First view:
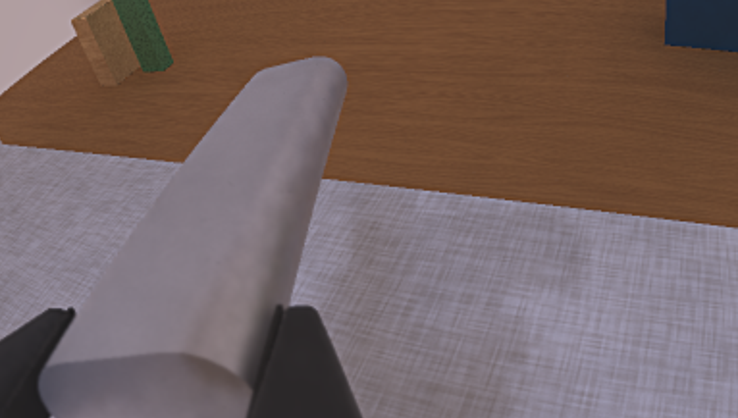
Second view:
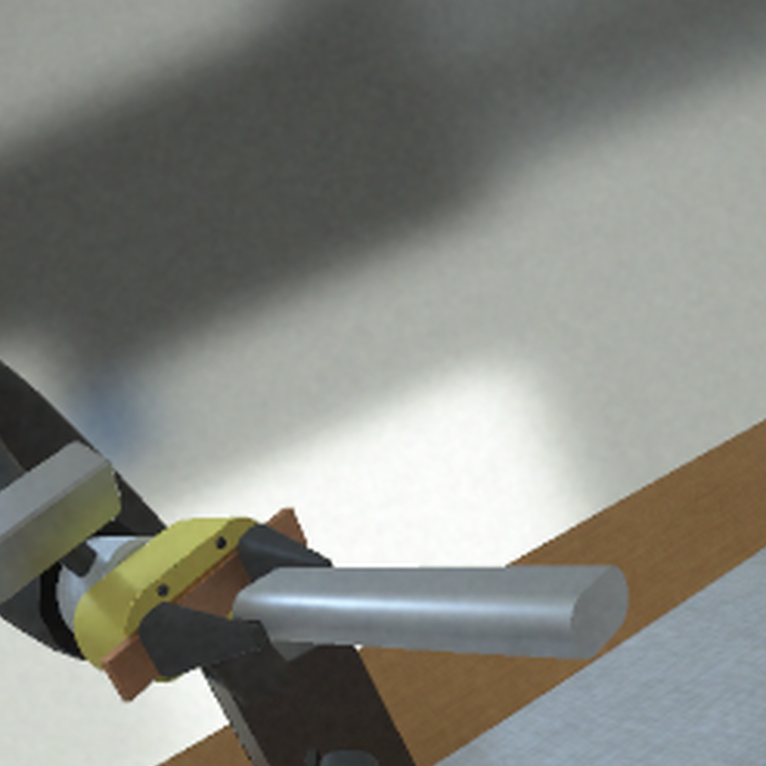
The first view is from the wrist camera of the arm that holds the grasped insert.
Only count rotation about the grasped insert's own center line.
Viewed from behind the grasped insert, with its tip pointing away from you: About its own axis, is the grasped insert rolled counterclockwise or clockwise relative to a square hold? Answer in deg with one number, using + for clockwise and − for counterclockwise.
-9

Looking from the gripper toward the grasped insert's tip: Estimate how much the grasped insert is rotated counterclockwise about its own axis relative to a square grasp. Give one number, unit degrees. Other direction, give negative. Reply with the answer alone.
9

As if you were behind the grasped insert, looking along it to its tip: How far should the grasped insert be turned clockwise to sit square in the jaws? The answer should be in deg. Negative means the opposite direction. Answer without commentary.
9

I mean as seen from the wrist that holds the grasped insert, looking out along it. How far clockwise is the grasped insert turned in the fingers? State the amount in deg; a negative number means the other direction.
-9
